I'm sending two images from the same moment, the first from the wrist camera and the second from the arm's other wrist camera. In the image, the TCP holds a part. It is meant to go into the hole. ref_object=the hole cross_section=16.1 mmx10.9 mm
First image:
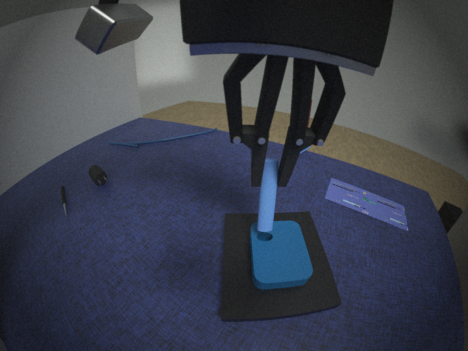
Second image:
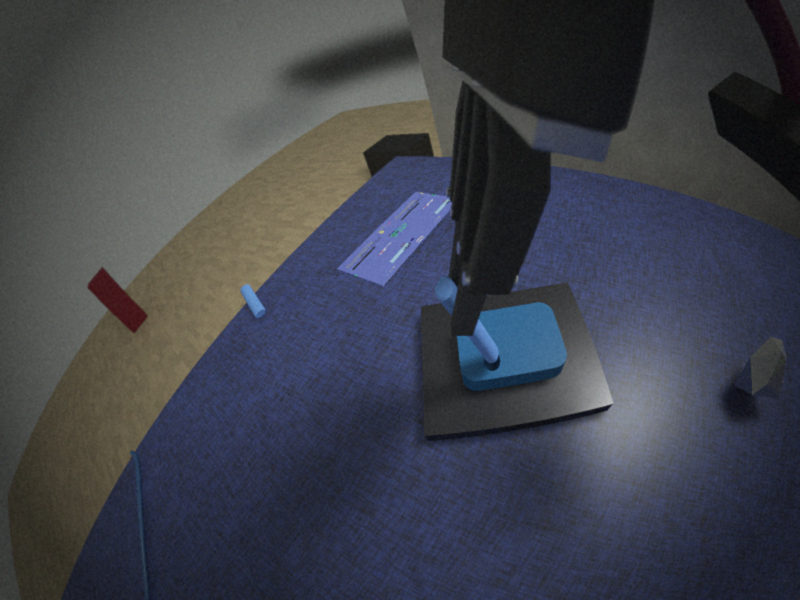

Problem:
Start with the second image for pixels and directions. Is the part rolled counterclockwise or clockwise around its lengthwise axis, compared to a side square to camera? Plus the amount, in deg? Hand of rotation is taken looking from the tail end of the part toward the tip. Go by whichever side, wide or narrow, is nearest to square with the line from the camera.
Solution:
Clockwise, 22°
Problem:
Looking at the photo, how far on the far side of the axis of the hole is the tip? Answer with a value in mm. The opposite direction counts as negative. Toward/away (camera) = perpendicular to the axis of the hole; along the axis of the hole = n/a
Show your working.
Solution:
The second image: tip at (491, 353), hole at (491, 359)
The first image: tip at (264, 229), hole at (264, 236)
Let g be the gap along the axis, d the offset away from the second image's camera, and s the offset to the right in the second image
s ≈ 0.1 mm
In the second image it looks 4.0 mm out along the axis: 0.49 g + 0.87 d = 4.0
In the first image it looks -1.4 mm across the axis (right is positive): 0.99 d + 0.16 s = -1.4
Solving: g = 10.7 mm, d = -1.4 mm
=> -1.4
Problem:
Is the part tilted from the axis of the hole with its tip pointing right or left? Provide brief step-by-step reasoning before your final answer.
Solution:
Tip at (491, 353)
50 mm back along its center line: (457, 306)
If it were straight, that would be at (488, 299)
The difference has a component of 31.5 px left
At about 2.08 px/mm, that's 31.5 / 2.08 = 15.1 mm
Its tail end leans asin(15.1 / 50) = 18° that way, so its tip points right
=> Right
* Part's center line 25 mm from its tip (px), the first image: (266, 205)
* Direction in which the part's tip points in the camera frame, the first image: [-0.01, 0.96, 0.28]
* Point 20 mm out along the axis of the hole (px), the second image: (491, 342)
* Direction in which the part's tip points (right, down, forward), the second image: [0.54, 0.57, 0.62]
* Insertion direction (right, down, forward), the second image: [0.26, 0.64, 0.72]
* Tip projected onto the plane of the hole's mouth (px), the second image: (491, 361)
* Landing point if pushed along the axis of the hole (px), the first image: (263, 236)
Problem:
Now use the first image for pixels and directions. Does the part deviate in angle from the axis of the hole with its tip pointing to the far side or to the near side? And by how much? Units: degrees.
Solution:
Near side, 17°
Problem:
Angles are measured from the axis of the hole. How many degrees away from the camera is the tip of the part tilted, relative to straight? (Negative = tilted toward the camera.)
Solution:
-17°
